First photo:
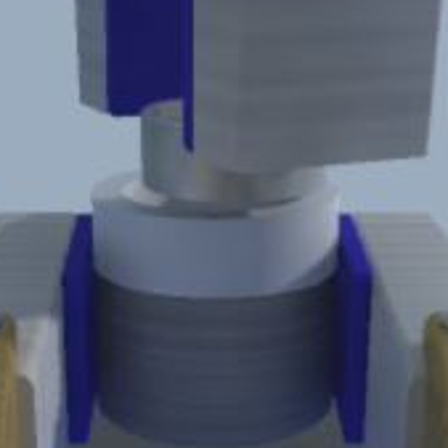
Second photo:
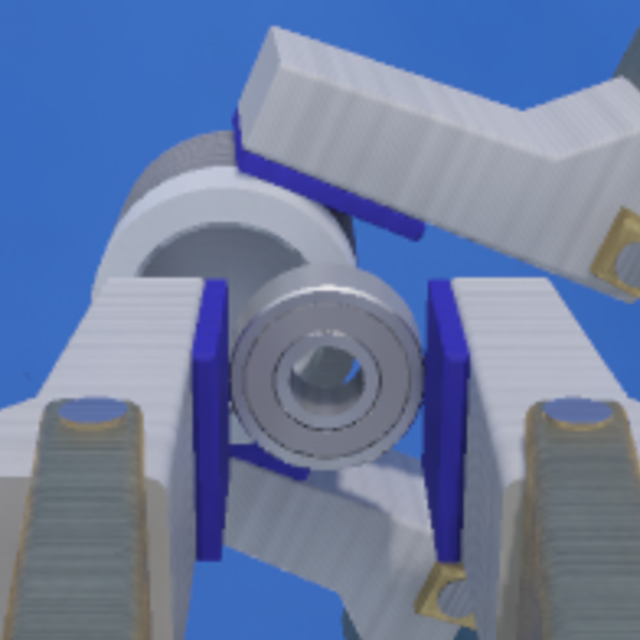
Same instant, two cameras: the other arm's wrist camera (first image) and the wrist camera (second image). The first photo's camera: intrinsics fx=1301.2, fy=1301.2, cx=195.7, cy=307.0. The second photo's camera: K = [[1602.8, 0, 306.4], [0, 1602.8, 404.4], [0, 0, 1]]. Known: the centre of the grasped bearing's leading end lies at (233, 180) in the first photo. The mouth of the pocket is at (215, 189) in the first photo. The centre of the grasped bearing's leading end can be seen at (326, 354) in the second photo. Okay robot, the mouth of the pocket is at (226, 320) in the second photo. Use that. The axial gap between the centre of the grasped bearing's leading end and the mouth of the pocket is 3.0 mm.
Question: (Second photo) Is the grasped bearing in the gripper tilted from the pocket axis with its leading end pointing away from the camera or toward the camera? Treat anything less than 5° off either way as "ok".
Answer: ok
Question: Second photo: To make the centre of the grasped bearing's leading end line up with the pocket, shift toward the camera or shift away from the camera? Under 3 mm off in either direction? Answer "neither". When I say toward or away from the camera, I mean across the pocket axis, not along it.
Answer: neither
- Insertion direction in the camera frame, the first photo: [0.00, 0.95, 0.31]
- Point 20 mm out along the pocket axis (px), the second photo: (215, 399)
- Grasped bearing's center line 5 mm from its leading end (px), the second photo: (326, 373)
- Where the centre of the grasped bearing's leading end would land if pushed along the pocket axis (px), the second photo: (325, 343)
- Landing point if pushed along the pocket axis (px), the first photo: (233, 211)
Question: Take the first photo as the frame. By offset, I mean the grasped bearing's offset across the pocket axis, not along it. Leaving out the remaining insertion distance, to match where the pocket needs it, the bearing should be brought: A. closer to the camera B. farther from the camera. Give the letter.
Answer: B
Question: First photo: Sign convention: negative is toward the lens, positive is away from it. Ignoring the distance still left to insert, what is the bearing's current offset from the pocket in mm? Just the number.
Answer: -9.6
